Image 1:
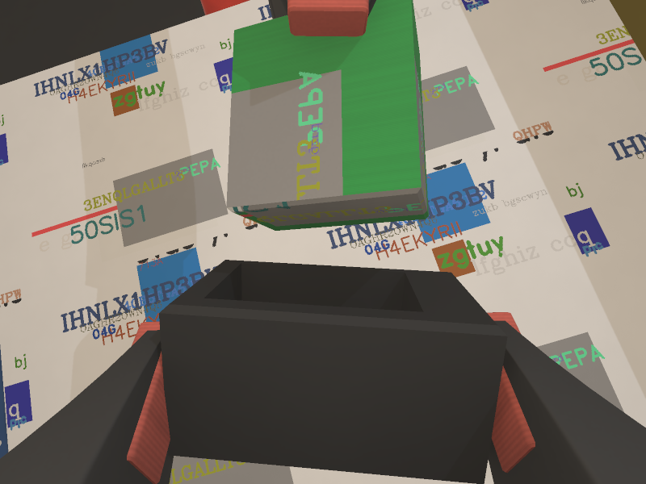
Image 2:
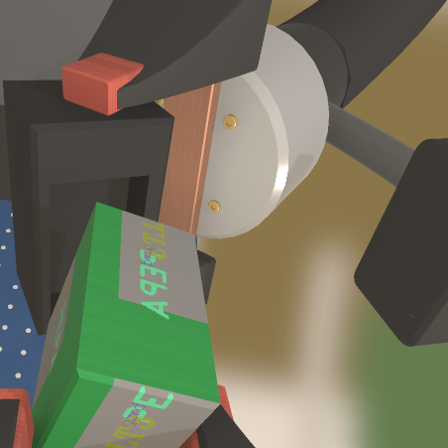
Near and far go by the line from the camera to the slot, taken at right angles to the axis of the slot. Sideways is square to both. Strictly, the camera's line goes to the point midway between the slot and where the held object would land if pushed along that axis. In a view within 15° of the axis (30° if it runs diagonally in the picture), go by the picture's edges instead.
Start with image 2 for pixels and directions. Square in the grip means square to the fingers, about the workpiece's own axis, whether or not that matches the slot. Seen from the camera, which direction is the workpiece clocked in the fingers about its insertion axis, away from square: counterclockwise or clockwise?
clockwise

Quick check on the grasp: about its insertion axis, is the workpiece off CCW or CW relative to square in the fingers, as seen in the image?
CW

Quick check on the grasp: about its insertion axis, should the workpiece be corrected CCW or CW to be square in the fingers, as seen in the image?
CCW

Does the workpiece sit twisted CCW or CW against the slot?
It sits twisted 15.0° CW.

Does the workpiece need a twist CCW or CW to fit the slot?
It needs a 15.0° twist CCW.

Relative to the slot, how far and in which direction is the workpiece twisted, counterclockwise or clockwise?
It's twisted 15.0° clockwise.

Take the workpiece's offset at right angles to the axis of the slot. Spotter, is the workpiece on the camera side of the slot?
Yes

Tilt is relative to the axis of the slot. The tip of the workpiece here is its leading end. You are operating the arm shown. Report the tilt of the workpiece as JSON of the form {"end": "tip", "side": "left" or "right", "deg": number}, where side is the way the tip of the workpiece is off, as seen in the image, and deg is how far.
{"end": "tip", "side": "right", "deg": 21.8}

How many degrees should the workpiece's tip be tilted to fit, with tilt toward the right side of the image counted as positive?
-21.8°
